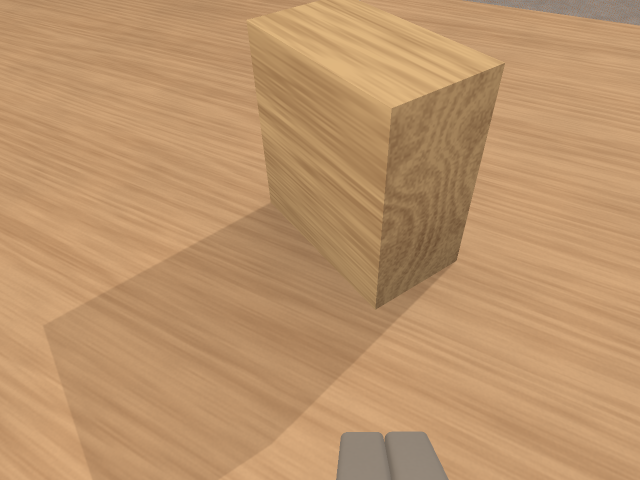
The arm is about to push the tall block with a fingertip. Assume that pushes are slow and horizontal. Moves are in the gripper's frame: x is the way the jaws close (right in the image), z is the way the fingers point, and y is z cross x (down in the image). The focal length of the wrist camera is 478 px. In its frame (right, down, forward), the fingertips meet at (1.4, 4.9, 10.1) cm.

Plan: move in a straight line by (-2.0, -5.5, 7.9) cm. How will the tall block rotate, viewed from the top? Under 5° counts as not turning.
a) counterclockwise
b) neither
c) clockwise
c

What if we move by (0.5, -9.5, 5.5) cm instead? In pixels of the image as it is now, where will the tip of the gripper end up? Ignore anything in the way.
(380, 56)

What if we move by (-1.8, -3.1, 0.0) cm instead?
(295, 332)

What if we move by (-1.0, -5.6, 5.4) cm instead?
(333, 189)

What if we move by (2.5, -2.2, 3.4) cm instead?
(461, 318)
